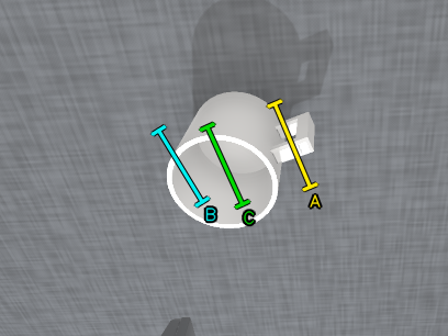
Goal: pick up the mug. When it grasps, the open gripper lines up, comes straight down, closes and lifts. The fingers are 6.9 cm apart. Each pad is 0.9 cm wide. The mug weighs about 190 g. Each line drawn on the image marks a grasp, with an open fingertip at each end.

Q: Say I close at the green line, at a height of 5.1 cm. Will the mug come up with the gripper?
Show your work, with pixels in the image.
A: Open fingertips: (207, 126) and (242, 204)
Way in: a finger hits the mug at (203, 139).
Answer: No
